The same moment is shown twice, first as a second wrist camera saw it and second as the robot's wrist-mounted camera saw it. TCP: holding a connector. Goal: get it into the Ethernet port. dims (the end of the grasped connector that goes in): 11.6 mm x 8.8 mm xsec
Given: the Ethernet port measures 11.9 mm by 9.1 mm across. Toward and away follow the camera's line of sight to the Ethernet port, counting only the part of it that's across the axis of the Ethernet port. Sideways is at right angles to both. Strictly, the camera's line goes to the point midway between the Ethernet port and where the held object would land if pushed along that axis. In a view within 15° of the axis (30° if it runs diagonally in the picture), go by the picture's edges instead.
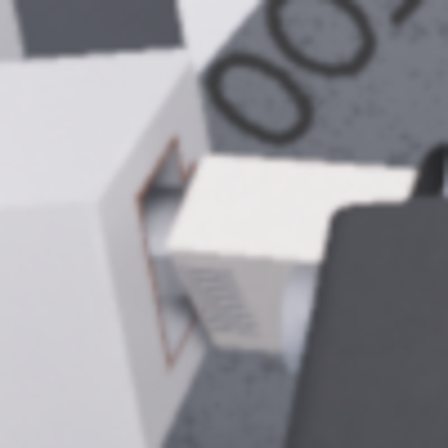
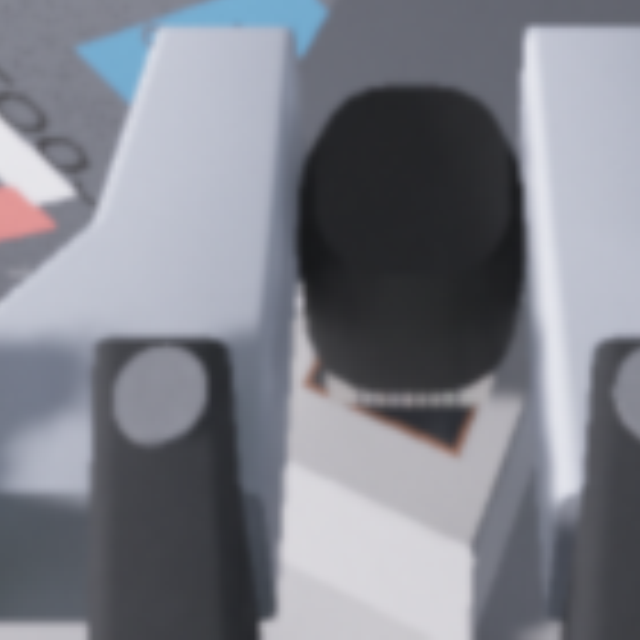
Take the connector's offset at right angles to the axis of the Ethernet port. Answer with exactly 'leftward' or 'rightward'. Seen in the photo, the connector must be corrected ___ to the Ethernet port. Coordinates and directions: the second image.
leftward
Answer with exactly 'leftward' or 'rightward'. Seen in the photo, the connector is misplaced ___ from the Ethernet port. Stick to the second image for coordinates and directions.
rightward
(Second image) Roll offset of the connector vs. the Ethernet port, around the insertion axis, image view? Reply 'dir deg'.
ccw 23.7
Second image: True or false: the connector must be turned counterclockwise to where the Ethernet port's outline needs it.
False
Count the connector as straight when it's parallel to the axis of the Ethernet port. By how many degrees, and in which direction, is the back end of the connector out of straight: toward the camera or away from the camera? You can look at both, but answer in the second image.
8.8°, toward the camera
